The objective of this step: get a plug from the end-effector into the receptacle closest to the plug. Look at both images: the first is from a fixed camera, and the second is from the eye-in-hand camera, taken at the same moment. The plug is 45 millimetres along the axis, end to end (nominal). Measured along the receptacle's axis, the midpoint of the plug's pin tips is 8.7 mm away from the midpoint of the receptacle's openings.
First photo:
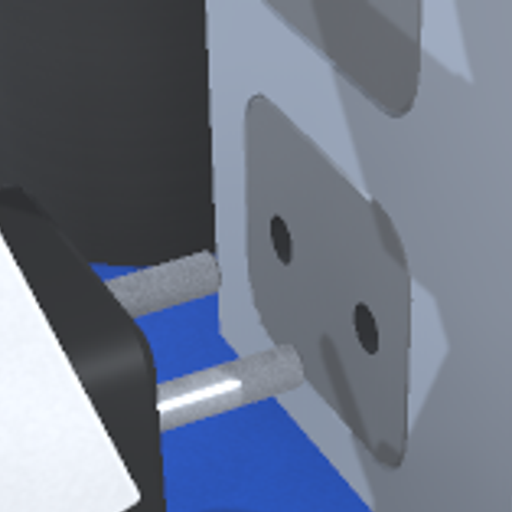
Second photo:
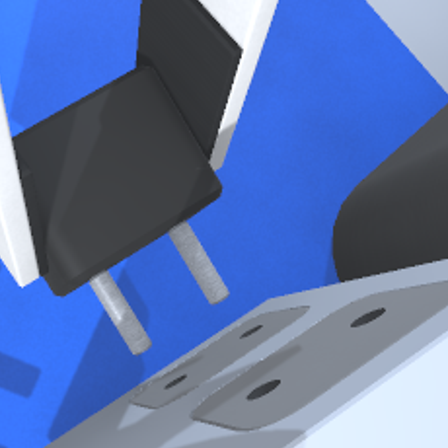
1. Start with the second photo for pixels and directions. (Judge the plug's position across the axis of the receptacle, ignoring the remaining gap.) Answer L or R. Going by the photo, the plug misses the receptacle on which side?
L
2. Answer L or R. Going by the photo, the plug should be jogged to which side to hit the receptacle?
R
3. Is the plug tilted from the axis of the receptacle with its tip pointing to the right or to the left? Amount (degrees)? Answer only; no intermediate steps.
0°
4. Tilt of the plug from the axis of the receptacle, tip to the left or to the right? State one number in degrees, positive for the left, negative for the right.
0
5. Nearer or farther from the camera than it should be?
nearer
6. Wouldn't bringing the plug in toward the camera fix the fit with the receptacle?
No
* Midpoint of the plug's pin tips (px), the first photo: [255, 315]
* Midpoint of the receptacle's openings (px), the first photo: [322, 283]
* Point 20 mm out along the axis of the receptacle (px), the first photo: [144, 337]
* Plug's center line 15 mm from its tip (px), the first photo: [118, 358]
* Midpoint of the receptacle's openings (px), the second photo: [213, 356]
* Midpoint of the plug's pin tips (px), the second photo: [182, 325]
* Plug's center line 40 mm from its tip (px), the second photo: [76, 149]
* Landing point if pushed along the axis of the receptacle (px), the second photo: [205, 362]
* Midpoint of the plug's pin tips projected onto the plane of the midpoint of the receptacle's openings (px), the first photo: [332, 292]
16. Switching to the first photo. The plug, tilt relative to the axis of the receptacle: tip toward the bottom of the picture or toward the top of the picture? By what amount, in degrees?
0°
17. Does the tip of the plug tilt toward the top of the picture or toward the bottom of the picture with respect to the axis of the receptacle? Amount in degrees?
0°
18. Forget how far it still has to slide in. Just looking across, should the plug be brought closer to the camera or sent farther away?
farther away
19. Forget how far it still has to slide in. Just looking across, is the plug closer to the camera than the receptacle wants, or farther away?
closer
